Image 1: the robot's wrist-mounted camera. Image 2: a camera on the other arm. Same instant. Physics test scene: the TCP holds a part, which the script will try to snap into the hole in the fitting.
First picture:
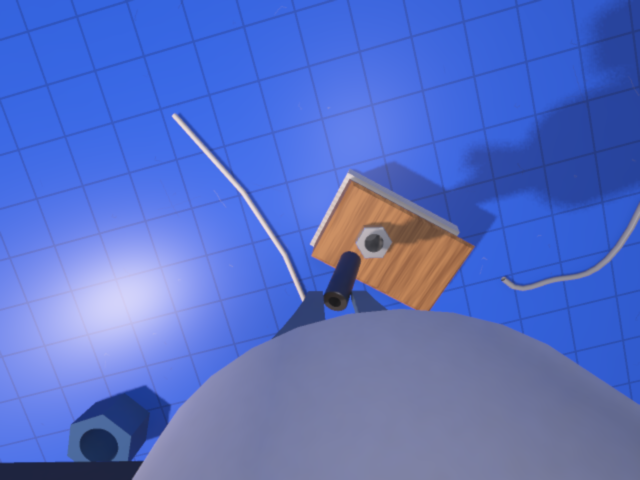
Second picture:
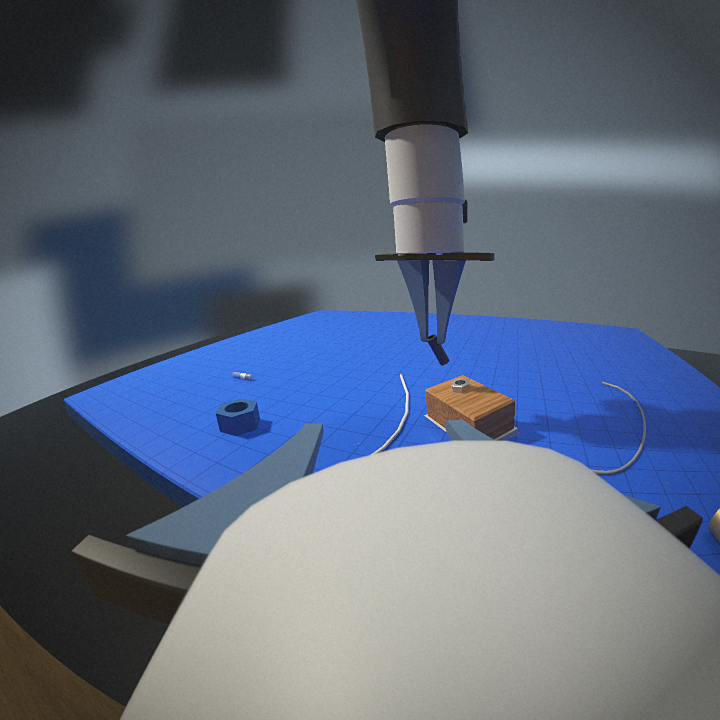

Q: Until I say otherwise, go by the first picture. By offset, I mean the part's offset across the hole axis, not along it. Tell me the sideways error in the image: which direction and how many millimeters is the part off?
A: Left, 12.8 mm
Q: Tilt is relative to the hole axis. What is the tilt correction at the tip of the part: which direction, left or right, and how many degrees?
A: Left, 19°
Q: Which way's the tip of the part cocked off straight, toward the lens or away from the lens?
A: Toward
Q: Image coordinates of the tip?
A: (350,260)
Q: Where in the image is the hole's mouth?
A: (373,243)
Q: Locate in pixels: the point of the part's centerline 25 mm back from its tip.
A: (336,297)
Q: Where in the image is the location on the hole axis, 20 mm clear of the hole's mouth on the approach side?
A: (379,255)
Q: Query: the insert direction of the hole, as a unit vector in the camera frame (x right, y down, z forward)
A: [0.07, -0.24, 0.97]
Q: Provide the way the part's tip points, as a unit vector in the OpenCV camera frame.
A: [0.31, -0.49, 0.82]
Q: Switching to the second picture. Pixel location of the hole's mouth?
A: (460,382)
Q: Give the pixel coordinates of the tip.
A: (444,362)
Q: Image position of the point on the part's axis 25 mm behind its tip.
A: (432,339)
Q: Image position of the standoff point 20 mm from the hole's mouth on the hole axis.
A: (458,361)
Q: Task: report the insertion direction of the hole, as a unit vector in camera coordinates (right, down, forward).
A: [0.18, 0.93, 0.33]
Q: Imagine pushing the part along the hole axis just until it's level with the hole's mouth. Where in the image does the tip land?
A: (446,381)
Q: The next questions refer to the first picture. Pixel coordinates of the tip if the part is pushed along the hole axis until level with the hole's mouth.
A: (348,247)
